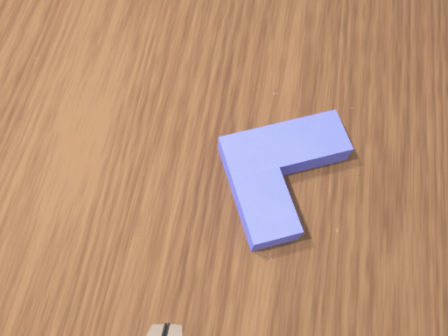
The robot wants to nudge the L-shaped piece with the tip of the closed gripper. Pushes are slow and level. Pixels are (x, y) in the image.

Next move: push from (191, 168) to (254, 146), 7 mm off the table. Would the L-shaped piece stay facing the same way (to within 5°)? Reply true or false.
false
